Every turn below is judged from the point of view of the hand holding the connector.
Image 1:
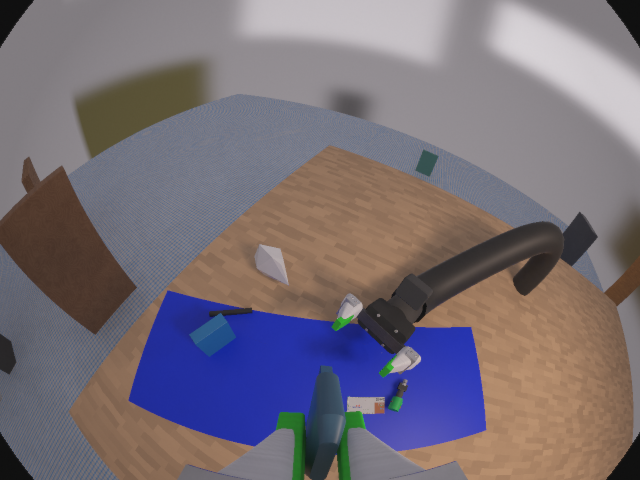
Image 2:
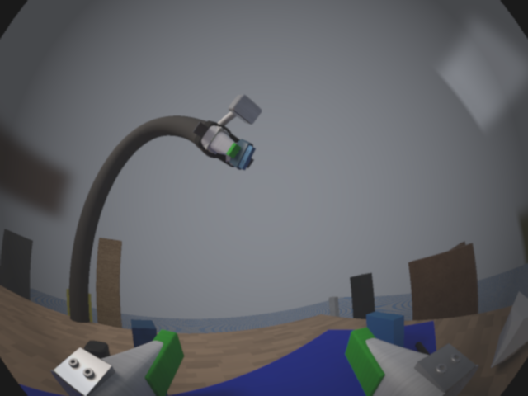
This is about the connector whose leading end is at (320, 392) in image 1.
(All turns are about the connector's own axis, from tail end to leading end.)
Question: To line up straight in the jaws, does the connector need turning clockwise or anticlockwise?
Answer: Anticlockwise
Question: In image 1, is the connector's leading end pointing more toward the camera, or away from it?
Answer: Away
